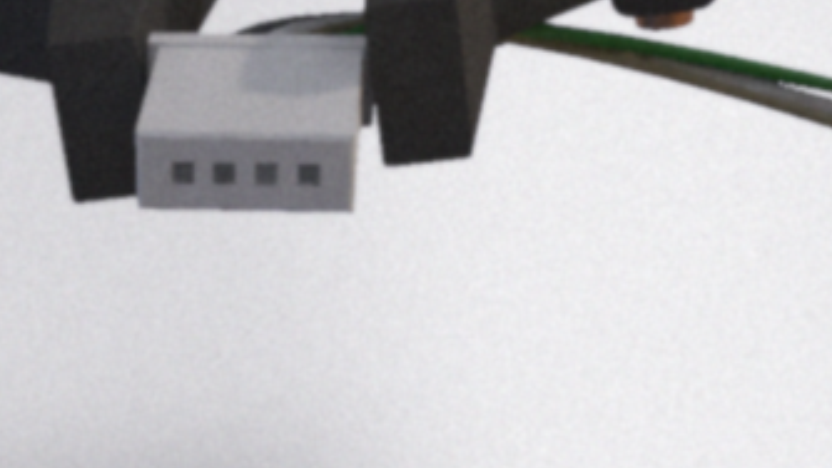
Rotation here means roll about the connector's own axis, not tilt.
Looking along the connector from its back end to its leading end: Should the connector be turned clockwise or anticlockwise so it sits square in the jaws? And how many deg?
8 degrees clockwise
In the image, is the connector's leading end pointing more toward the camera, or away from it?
Toward
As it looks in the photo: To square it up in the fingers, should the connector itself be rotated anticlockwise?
Yes
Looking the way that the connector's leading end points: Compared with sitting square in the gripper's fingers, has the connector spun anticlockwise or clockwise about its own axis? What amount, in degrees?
8 degrees anticlockwise
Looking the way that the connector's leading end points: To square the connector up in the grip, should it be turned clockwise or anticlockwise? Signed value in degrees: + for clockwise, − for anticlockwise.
8
